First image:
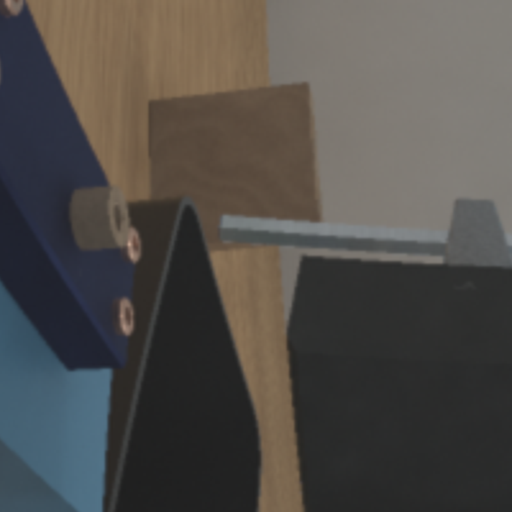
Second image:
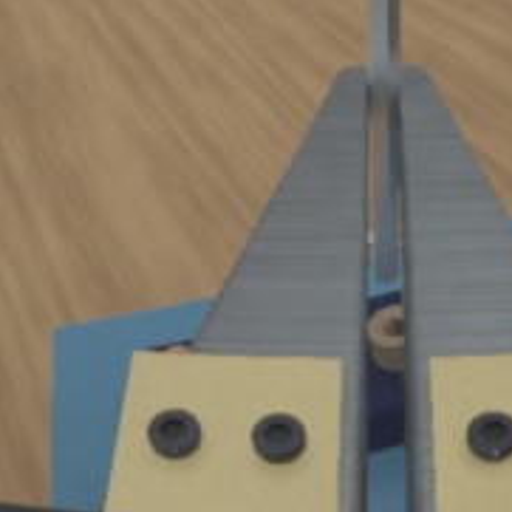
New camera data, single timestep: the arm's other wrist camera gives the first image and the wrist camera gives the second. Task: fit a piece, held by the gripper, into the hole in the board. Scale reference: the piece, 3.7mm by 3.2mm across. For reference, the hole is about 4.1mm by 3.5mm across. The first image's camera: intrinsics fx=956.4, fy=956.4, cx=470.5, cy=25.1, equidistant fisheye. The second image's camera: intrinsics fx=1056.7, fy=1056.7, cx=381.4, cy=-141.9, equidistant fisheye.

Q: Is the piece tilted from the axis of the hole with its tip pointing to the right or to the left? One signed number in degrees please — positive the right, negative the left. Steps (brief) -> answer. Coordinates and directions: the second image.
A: Tip at (385, 274)
30 mm back along its center line: (384, 114)
If it were straight, that would be at (349, 97)
The difference has a component of 30.6 px to the right
At about 8.53 px/mm, that's 30.6 / 8.53 = 3.6 mm
Its tail end leans asin(3.6 / 30) = 7° that way, so its tip points to the left
=> -7
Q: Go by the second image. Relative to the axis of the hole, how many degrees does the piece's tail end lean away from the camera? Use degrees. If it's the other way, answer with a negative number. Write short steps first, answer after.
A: If it were straight, the piece would be seen about 46° from end-on
It's seen about 39° from end-on
Its tail end leans 46 - 39 = 7° nearer to the camera, so its tip points further from the camera
=> -7
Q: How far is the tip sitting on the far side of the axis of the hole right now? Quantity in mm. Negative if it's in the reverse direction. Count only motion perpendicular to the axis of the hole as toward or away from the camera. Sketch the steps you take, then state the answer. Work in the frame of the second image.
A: The second image: tip at (385, 274), hole at (395, 326)
The first image: tip at (221, 228), hole at (119, 216)
Let g be the gap along the axis, d the offset away from the second image's camera, and s the offset to the right in the second image
s ≈ 0.2 mm
In the second image it looks 7.2 mm out along the axis: 0.68 g + 0.73 d = 7.2
In the first image it looks 13.0 mm out along the axis: 0.95 g + 0.21 d + 0.22 s = 13.0
Solving: g = 14.4 mm, d = -3.6 mm
=> -3.6
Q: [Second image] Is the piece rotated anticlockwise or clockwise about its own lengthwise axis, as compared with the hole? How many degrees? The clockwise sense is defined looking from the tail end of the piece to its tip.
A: Unclear from this view: somewhere between 21° clockwise and 8° anticlockwise. I'd look again from closer, or from another side.
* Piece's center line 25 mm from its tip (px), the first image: (415, 242)
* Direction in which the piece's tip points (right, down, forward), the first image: [-1.00, -0.06, -0.04]
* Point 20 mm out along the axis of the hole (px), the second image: (374, 228)
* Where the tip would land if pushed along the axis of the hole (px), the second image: (400, 343)
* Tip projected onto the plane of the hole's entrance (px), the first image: (116, 238)
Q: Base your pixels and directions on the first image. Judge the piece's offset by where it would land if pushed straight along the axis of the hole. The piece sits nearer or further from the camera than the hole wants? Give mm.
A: Nearer, 2.4 mm.
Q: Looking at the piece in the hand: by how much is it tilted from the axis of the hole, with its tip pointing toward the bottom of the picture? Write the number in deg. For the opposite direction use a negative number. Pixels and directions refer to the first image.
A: -10
